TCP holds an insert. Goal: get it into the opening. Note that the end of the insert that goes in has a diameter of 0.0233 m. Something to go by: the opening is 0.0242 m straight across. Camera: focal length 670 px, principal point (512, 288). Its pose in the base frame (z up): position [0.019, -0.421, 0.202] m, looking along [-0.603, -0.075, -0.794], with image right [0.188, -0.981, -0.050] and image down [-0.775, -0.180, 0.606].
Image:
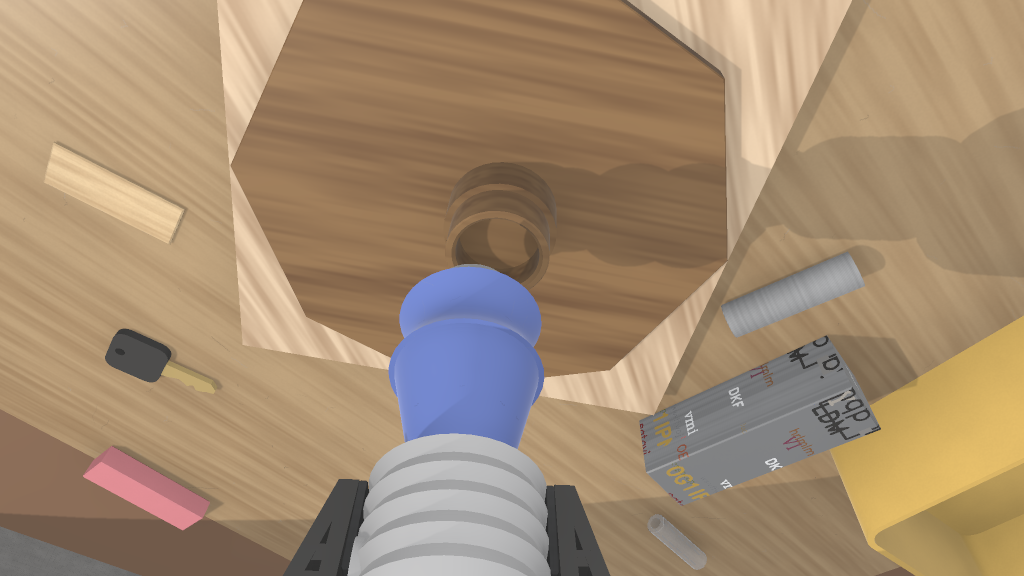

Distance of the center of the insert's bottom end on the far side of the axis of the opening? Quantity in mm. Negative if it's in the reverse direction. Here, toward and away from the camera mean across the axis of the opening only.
2.7
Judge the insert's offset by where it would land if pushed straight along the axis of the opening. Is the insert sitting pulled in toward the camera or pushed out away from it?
Pushed out away from the camera, 2.7 mm.
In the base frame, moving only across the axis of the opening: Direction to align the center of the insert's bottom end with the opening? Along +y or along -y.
-y
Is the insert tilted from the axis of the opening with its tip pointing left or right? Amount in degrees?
3 deg left
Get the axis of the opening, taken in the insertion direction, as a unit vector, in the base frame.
[0.00, 0.00, -1.00]
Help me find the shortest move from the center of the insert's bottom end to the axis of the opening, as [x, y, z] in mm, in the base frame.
[2.9, -5.0, 0.0]
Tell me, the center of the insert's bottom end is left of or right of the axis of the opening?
left
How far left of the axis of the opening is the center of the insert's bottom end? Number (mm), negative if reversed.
5.2
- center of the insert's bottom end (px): (472, 297)
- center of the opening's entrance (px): (497, 257)
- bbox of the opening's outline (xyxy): [454, 220, 539, 290]
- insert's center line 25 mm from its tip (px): (467, 362)
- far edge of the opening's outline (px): (492, 290)
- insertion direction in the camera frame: [0.05, -0.61, 0.79]
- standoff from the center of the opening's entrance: 16.5 mm
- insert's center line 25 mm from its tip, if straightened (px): (462, 361)
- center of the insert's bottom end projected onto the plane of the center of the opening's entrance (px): (478, 262)
